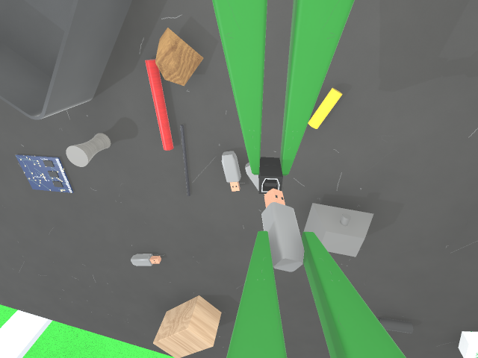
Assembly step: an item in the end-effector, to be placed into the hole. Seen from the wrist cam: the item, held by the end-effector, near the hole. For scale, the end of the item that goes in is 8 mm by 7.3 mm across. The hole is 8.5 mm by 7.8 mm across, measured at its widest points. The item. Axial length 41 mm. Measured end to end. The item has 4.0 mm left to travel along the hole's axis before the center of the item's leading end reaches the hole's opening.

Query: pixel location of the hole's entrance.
(270, 185)
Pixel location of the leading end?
(273, 193)
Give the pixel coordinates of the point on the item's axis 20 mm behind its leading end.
(280, 224)
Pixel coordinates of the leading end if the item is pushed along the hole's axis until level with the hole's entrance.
(273, 189)
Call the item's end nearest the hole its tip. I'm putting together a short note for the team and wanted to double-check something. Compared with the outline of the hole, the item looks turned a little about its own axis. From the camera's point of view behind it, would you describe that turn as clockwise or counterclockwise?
Clockwise
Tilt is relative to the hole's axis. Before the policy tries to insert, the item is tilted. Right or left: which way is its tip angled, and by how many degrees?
Left, 4 degrees
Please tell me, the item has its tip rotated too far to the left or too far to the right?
Too far to the left.
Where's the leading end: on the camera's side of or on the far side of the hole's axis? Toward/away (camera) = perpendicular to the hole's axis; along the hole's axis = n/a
far side
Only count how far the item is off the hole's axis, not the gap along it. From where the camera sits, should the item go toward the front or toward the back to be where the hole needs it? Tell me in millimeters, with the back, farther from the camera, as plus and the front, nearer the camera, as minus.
-3.0 mm
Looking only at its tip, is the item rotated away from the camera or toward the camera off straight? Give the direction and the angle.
Toward the camera, 14°
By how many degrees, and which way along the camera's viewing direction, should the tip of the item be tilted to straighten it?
14° away from the camera
